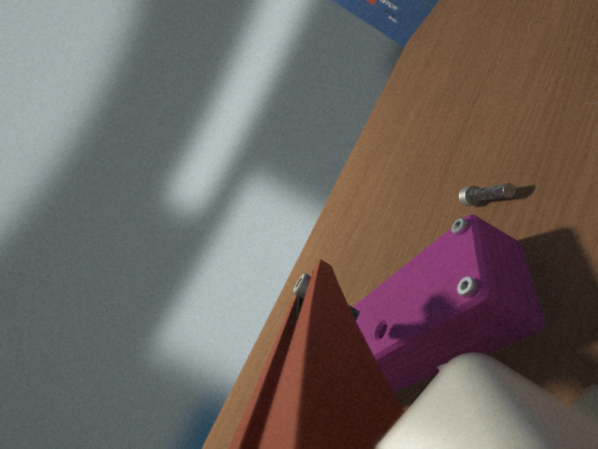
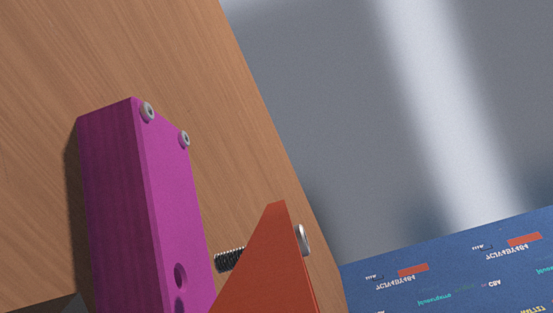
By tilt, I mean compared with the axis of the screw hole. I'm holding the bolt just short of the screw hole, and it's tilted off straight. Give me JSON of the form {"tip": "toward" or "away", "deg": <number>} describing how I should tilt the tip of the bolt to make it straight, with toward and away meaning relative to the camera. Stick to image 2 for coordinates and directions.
{"tip": "away", "deg": 3.4}

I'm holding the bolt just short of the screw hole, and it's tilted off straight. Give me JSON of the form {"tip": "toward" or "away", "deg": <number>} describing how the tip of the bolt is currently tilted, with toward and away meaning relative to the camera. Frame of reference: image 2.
{"tip": "toward", "deg": 3.4}

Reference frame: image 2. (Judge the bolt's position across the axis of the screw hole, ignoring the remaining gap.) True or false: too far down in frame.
False

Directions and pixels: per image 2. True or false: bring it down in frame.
True
